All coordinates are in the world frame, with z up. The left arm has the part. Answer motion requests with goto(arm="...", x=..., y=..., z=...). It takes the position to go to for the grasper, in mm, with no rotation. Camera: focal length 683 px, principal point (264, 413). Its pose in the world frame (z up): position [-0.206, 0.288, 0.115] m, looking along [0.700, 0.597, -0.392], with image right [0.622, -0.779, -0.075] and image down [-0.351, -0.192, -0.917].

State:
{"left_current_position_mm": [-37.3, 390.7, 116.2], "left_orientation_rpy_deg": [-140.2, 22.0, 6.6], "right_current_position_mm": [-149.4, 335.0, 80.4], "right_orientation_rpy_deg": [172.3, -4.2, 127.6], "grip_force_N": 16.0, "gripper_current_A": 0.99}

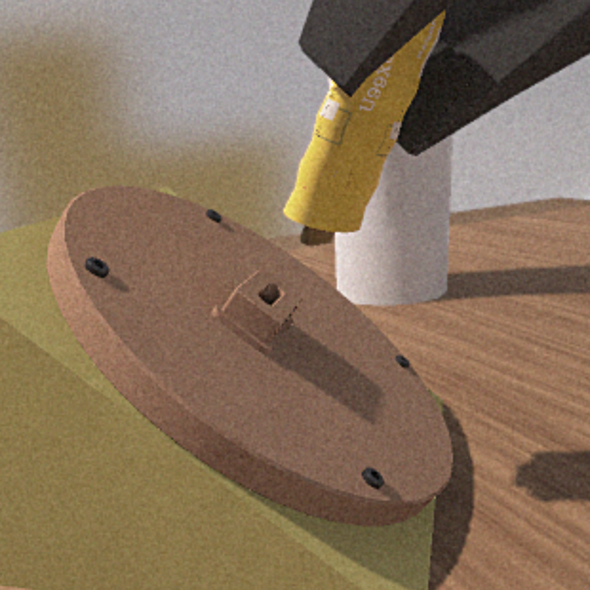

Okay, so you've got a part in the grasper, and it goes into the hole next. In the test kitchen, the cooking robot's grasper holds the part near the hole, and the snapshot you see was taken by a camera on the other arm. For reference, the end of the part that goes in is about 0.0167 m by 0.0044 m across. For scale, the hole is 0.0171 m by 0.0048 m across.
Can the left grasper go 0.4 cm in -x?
goto(arm="left", x=-41.3, y=390.7, z=116.2)
